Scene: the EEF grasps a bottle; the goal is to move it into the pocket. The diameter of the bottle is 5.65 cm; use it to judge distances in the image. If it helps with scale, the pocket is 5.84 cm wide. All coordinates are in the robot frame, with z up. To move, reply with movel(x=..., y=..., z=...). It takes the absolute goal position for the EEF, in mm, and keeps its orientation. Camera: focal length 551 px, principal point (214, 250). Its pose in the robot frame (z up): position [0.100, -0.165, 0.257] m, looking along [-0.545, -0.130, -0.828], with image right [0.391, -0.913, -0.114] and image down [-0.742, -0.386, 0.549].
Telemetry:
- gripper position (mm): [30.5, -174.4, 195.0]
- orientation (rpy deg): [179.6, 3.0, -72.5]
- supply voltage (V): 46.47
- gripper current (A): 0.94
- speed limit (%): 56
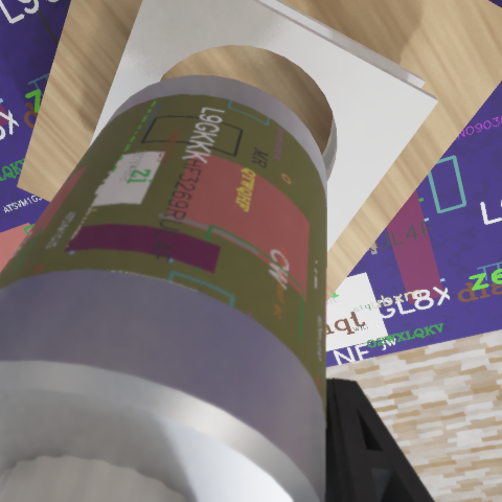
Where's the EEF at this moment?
[30.5, -174.4, 195.0]
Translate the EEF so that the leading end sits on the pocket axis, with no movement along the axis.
movel(x=29.1, y=-179.3, z=195.0)
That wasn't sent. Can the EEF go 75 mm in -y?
movel(x=30.5, y=-249.4, z=195.0)
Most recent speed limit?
56%
